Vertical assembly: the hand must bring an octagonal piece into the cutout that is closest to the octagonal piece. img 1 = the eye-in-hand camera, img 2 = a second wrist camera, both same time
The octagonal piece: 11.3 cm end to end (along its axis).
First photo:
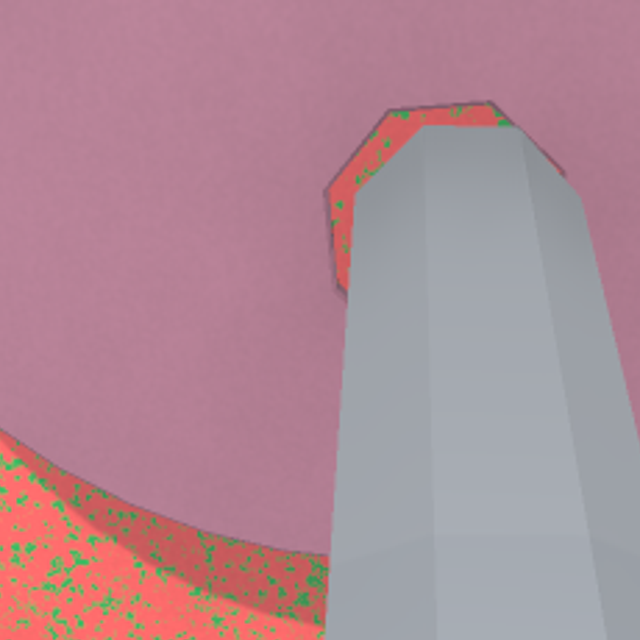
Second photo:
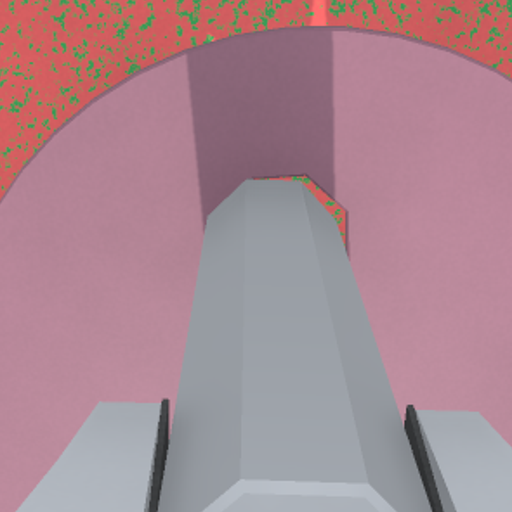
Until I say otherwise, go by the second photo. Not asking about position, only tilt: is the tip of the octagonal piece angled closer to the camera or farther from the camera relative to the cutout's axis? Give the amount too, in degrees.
4° farther
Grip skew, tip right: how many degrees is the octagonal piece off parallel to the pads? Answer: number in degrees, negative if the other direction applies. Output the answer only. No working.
1
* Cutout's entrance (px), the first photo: [447, 232]
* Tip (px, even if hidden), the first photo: [465, 239]
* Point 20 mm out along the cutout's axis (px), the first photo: [450, 295]
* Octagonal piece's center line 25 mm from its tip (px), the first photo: [473, 343]
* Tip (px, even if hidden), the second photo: [270, 243]
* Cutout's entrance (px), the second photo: [280, 243]
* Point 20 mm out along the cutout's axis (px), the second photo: [284, 284]
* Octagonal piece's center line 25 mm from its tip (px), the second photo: [273, 283]
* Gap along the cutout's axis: 0.9 mm
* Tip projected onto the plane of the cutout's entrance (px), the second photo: [270, 241]
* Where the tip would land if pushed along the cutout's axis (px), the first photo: [465, 237]
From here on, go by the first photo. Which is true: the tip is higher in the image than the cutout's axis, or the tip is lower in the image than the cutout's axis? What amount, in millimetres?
0.4 mm lower
